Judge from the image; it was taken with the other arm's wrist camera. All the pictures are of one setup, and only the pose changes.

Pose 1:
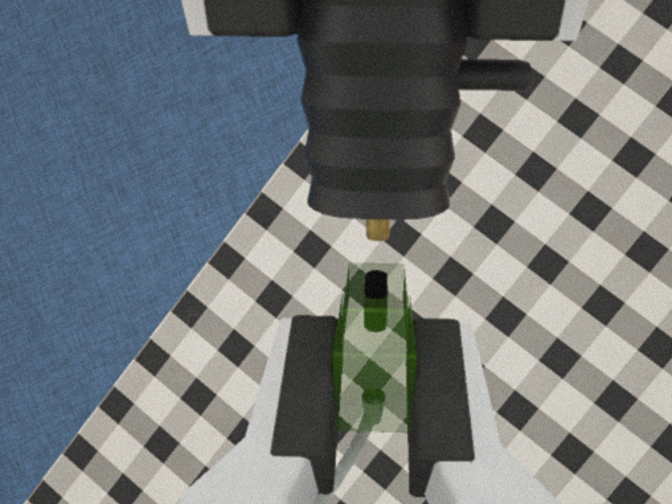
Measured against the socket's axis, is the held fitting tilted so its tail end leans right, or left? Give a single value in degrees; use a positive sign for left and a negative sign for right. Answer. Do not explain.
0
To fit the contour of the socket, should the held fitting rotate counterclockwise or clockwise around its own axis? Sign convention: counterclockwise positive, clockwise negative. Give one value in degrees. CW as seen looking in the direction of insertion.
0
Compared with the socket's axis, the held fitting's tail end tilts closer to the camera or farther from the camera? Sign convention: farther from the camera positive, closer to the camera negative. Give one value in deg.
0
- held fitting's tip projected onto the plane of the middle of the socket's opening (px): (376, 283)
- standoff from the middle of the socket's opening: 9.2 mm

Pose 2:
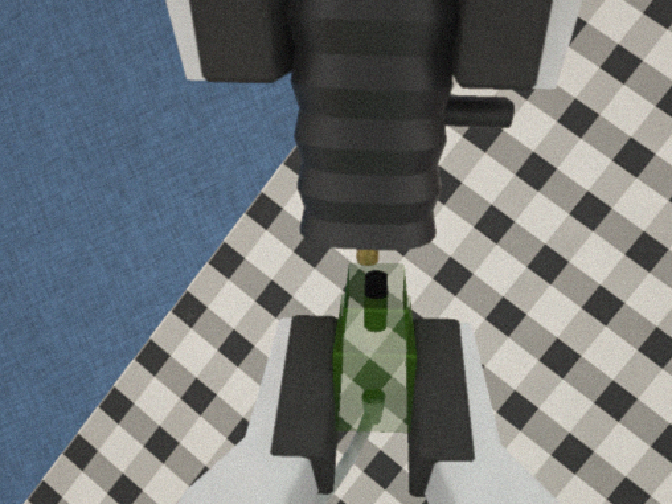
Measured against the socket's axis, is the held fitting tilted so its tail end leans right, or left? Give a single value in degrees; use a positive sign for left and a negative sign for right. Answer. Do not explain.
-1
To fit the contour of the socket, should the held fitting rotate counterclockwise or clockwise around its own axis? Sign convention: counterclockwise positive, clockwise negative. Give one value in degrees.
0
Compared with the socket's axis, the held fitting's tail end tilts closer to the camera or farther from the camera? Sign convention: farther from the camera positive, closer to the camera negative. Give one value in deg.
-1
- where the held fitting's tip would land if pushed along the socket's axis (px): (367, 282)
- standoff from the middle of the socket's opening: 5.2 mm

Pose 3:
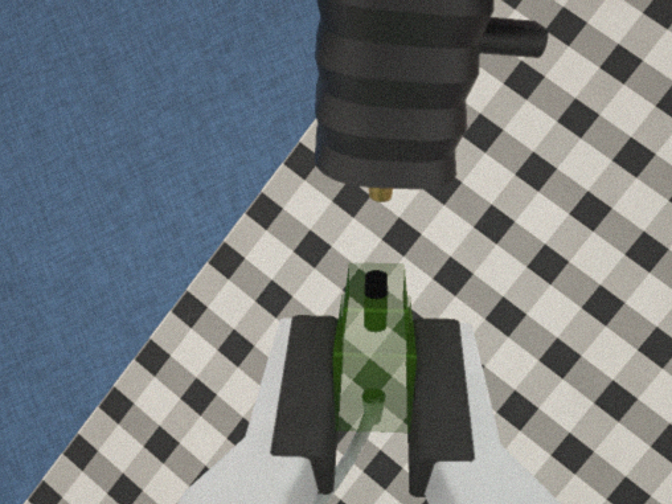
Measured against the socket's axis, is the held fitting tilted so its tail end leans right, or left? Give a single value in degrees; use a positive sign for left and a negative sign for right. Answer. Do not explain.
-4
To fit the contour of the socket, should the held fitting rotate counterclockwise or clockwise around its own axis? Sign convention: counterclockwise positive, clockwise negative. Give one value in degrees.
-6
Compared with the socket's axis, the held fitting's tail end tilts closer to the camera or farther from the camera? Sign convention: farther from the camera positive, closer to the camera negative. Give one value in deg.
-10
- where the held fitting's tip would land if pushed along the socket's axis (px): (376, 273)
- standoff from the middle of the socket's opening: 14.4 mm

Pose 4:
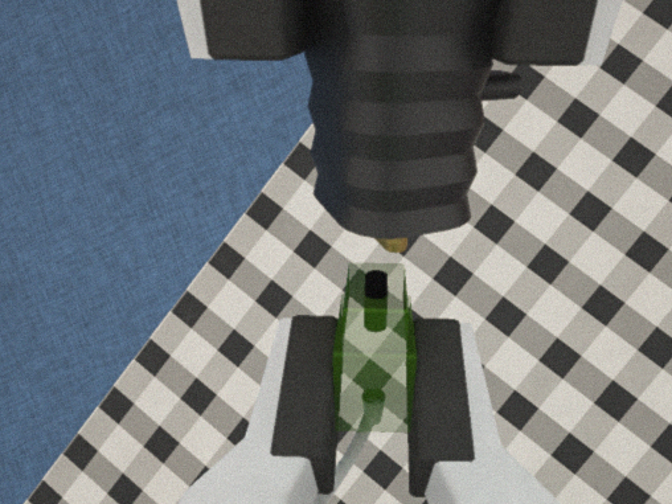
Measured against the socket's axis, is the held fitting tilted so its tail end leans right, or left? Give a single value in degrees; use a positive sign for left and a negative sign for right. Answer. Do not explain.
0
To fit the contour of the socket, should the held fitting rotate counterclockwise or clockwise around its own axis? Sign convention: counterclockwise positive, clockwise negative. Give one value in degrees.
-24
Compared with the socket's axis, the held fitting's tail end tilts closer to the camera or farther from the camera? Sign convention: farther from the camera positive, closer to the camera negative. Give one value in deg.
-2
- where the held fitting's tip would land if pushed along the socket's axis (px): (385, 282)
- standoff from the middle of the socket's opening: 7.2 mm

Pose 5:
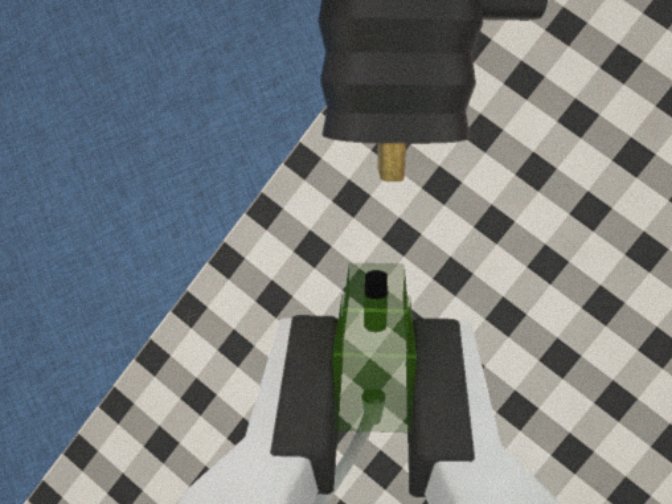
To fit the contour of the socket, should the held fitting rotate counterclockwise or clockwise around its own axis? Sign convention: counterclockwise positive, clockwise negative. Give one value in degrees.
-4
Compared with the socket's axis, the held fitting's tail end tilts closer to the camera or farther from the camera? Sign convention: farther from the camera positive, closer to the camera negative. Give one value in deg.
4
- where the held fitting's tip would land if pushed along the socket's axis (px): (386, 277)
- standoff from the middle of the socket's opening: 16.6 mm

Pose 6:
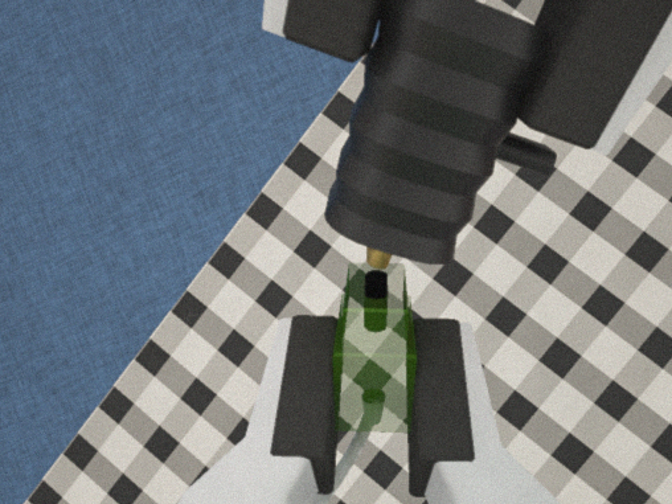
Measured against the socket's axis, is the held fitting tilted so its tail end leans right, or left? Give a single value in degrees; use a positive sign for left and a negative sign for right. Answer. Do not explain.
-17
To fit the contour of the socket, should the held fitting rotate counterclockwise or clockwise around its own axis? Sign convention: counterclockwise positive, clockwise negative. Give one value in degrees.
-1
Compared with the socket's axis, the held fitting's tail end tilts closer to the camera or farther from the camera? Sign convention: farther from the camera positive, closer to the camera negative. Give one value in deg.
0
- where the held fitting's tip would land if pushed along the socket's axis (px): (375, 283)
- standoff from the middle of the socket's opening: 5.0 mm
